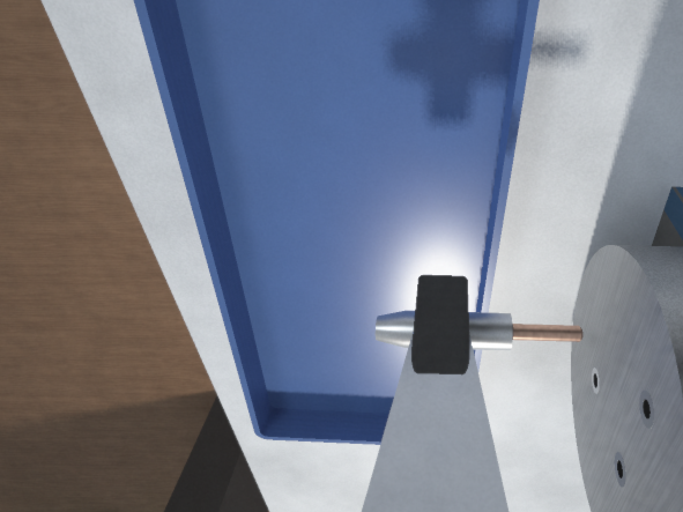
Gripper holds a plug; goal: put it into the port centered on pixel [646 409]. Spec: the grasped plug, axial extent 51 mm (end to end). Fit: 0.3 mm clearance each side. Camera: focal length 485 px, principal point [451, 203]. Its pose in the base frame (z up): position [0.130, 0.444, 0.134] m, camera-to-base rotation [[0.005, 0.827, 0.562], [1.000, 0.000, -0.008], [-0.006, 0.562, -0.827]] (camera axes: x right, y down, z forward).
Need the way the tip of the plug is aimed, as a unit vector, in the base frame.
[0.04, 1.00, 0.00]
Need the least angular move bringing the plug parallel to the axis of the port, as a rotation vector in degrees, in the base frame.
[0, 0, 0]
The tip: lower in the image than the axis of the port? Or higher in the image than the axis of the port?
higher
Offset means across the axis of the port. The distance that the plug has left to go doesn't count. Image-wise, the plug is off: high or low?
High
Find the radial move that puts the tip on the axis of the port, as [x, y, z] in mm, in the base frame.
[12.8, -0.5, 12.1]
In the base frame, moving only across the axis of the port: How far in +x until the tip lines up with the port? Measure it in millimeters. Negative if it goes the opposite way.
+12.8
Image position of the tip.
[581, 333]
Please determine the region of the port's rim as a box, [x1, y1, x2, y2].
[642, 399, 650, 419]
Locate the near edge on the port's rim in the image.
[650, 409]
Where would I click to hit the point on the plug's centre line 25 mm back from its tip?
[482, 330]
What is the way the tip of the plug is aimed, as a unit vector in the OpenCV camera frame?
[1.00, 0.03, 0.01]
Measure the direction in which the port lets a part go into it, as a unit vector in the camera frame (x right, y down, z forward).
[1.00, 0.03, 0.01]
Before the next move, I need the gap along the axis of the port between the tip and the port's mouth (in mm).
15.9
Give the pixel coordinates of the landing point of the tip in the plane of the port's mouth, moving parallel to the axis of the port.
[644, 335]
